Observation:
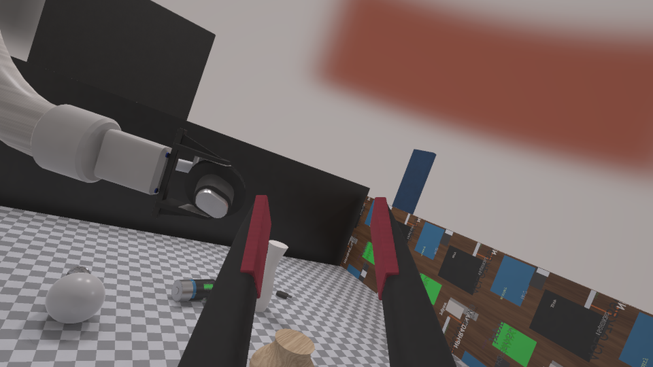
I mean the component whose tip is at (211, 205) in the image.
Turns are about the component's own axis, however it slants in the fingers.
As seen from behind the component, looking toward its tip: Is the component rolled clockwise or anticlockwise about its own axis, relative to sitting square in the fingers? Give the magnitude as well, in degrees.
20° anticlockwise
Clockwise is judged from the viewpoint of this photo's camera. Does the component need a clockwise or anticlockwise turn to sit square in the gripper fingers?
anticlockwise
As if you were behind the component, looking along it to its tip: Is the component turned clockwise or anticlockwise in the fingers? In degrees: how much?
20° anticlockwise
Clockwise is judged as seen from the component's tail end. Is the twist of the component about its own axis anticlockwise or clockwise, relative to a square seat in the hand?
anticlockwise
